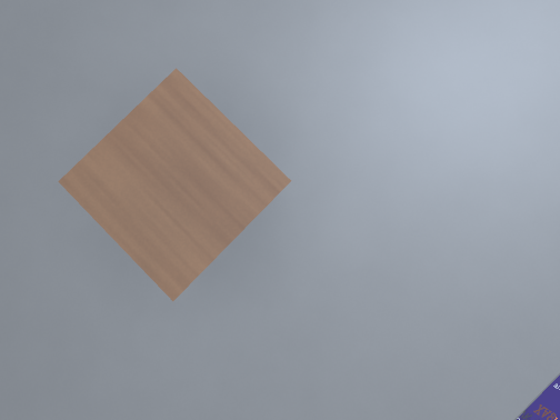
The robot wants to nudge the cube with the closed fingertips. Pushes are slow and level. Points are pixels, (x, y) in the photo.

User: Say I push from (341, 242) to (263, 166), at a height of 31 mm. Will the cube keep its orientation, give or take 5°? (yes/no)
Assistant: no
